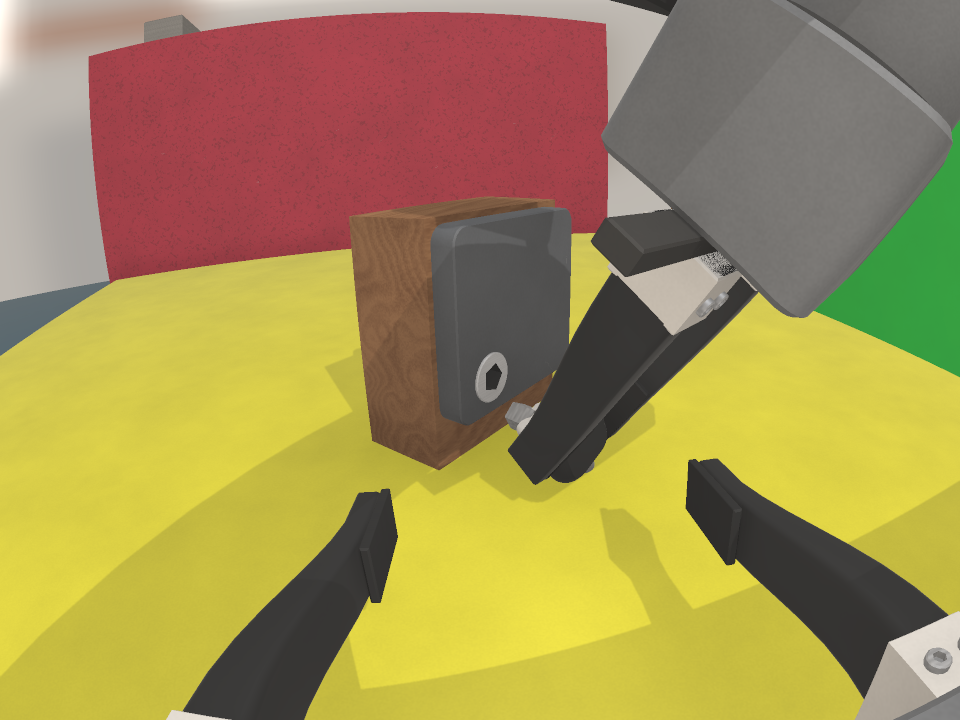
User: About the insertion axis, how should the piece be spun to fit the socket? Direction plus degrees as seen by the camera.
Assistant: CW 27°

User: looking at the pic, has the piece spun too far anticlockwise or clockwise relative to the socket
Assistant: anticlockwise

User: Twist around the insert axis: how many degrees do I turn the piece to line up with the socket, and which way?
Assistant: 27°, clockwise

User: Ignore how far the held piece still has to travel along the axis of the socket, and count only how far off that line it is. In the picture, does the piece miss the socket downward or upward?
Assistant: It misses downward in the picture.

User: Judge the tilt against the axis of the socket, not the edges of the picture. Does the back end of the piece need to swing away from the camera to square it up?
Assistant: Yes

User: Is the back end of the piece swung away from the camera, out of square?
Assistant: No

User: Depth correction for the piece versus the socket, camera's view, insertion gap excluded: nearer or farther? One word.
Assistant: nearer

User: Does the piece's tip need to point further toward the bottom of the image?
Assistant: Yes

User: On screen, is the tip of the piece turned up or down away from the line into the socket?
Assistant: up

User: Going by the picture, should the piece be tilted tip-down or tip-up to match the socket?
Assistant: tip-down
